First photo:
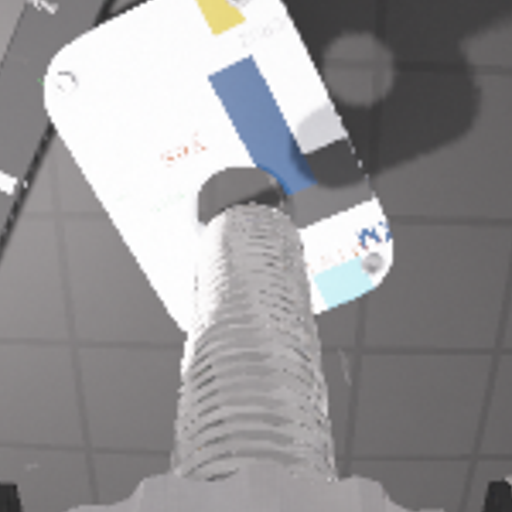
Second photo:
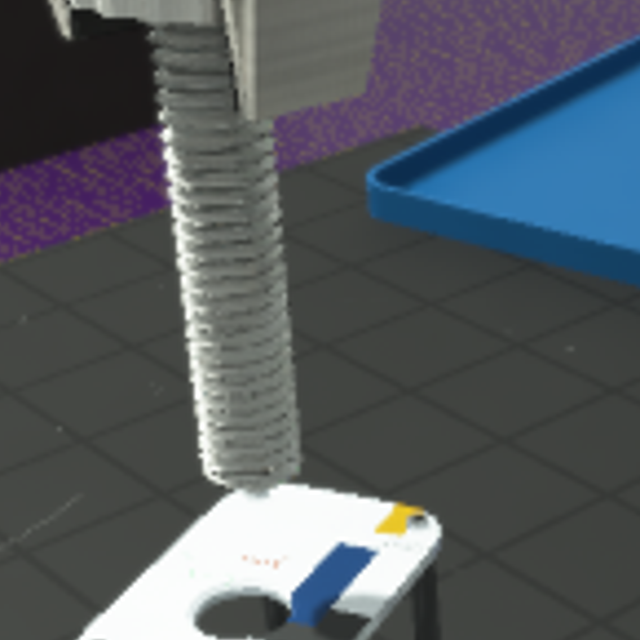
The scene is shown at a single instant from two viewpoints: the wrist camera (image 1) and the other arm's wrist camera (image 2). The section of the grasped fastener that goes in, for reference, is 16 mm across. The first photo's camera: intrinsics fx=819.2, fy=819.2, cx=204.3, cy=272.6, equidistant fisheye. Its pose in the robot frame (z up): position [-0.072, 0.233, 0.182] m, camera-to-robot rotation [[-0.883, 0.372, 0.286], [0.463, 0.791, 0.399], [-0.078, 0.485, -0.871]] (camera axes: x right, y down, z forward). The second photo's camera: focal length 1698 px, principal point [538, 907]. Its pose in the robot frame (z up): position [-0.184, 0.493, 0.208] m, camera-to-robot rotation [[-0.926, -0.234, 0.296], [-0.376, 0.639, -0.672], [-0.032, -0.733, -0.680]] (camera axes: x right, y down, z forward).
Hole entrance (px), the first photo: [241, 211]
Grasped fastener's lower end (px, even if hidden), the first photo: [251, 251]
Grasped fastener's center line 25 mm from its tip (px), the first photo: [252, 339]
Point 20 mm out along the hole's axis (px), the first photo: [237, 264]
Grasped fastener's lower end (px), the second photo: [253, 468]
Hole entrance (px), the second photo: [242, 608]
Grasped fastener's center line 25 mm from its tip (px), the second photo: [237, 317]
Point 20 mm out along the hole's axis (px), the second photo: [223, 503]
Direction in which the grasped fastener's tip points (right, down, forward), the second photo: [-0.02, 0.73, 0.68]
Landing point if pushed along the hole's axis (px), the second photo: [274, 602]
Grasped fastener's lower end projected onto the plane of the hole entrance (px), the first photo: [255, 184]

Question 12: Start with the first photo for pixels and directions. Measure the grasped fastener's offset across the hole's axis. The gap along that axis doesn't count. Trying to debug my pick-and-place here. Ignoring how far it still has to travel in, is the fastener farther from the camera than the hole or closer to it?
Closer

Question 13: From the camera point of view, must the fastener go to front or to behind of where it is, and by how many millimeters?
To behind, 5 mm

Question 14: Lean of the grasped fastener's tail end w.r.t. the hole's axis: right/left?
Right

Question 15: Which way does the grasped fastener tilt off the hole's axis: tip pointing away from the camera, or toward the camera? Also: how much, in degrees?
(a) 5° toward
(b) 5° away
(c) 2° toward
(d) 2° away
d

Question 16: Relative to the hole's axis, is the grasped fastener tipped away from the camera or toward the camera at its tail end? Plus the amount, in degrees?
2° toward

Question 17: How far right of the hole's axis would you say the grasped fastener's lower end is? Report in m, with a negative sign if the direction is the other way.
0.002

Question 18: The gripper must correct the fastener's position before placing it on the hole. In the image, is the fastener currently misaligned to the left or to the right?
To the right
